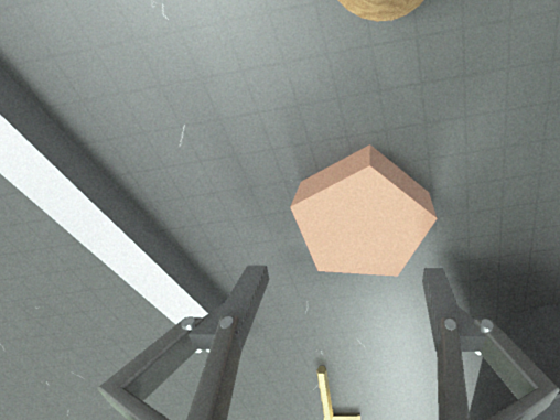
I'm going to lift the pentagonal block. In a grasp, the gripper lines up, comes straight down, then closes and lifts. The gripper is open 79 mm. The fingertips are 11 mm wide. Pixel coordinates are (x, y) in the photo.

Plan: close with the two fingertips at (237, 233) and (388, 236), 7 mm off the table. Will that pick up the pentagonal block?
No.
